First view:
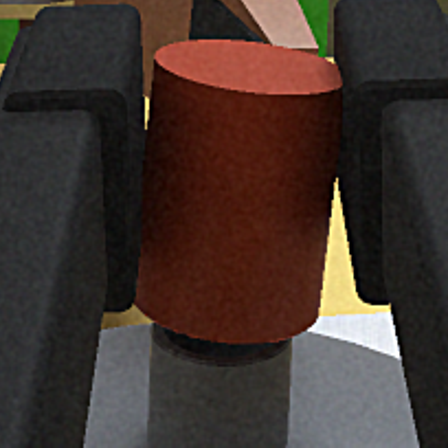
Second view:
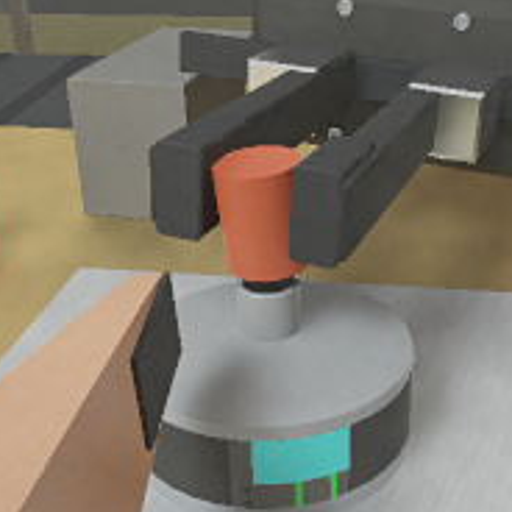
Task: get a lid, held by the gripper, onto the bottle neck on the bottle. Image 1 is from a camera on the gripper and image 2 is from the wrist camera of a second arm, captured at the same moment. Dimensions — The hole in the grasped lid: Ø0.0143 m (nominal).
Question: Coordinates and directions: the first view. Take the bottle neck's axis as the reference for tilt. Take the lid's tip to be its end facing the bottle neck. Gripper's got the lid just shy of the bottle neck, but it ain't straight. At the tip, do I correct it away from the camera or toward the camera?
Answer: Away
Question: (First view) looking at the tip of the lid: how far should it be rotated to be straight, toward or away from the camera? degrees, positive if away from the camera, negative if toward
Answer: +3°
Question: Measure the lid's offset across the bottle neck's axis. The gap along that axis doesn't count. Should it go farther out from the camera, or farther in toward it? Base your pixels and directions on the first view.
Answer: Farther out from the camera, 1.8 mm.
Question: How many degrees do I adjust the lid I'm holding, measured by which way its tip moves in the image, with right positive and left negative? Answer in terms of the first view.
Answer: 4°
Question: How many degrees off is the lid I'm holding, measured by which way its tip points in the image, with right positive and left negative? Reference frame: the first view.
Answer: -4°
